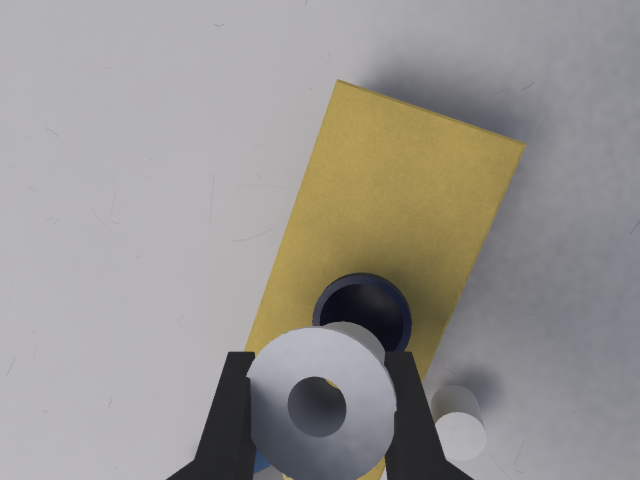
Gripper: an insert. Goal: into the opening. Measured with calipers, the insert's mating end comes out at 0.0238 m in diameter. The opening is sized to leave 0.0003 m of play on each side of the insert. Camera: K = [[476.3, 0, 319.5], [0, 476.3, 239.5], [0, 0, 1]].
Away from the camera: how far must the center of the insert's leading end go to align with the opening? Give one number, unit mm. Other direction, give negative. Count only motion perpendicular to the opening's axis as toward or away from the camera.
-7.6
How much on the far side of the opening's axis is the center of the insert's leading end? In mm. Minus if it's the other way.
7.6
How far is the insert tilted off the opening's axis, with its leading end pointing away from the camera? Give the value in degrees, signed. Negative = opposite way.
7
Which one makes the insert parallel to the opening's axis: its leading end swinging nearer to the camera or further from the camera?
Nearer
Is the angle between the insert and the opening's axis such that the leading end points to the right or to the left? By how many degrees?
4 degrees right
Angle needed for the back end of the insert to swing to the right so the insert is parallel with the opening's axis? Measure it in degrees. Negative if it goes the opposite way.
4
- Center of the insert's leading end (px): (343, 366)
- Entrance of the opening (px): (360, 324)
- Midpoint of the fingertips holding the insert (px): (319, 383)
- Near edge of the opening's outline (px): (374, 286)
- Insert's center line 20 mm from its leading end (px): (327, 390)
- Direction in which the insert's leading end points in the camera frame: [0.23, -0.01, 0.97]
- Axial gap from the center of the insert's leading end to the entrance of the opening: 14.2 mm
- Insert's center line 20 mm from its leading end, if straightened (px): (330, 402)
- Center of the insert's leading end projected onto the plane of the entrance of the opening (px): (350, 346)
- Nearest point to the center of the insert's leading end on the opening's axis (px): (354, 341)
